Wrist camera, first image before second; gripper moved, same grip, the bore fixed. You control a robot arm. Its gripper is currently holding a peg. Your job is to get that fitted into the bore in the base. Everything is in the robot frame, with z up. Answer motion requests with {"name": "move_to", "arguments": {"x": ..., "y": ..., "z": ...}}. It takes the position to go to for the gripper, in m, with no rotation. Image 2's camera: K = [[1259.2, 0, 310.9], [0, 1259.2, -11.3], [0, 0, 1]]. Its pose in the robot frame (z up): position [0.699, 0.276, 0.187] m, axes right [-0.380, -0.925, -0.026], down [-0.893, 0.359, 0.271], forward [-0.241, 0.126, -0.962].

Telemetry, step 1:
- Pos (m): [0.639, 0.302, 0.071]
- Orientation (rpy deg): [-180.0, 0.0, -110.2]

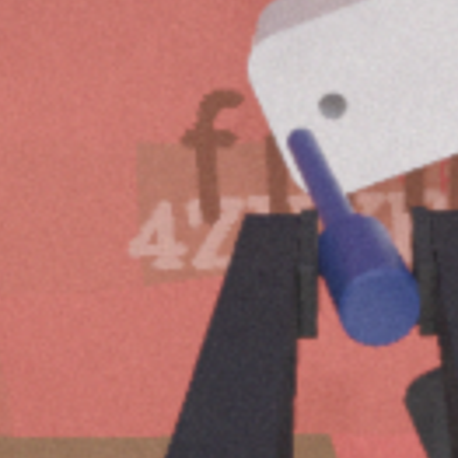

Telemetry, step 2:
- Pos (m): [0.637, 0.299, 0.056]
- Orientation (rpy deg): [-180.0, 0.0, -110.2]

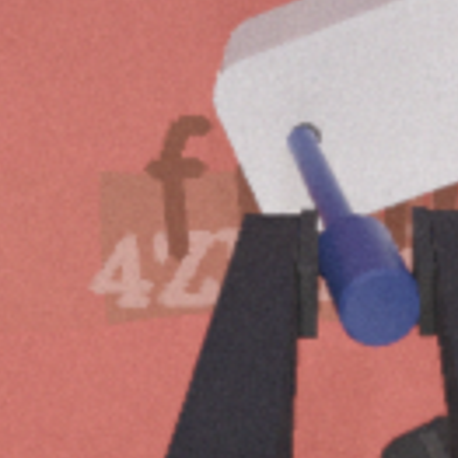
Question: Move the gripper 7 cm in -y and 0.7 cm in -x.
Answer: {"name": "move_to", "arguments": {"x": 0.630, "y": 0.229, "z": 0.056}}
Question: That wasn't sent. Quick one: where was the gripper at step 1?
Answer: [0.639, 0.302, 0.071]
